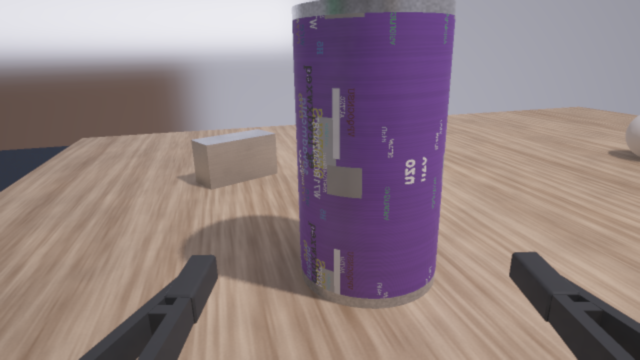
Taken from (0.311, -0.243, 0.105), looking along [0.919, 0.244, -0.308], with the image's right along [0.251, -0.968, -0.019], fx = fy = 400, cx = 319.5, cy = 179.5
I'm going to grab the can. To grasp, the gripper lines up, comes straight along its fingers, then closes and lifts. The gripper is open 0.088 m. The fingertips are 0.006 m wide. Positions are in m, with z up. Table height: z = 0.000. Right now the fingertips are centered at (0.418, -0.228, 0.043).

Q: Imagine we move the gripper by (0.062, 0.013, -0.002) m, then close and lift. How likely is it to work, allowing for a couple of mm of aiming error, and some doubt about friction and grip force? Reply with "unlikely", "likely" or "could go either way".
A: could go either way

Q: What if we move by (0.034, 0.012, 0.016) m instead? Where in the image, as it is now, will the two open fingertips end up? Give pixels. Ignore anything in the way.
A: (228, 181) and (463, 178)

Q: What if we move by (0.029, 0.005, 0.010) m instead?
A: (239, 202) and (482, 199)

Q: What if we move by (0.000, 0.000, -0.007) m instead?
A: (219, 288) and (506, 286)

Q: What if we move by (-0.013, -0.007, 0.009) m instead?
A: (216, 265) and (553, 262)

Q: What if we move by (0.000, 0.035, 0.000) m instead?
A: (119, 254) and (390, 252)
